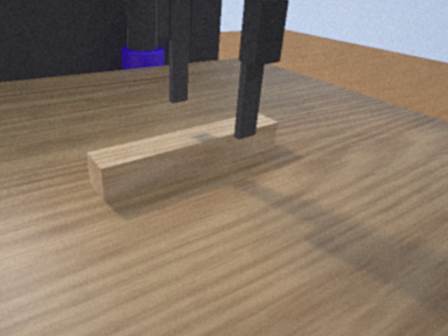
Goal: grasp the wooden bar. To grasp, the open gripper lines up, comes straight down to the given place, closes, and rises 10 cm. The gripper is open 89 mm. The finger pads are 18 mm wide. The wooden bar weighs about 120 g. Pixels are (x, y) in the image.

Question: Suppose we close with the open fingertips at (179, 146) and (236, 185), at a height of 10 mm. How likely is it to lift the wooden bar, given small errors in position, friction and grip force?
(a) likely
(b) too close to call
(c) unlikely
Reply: a
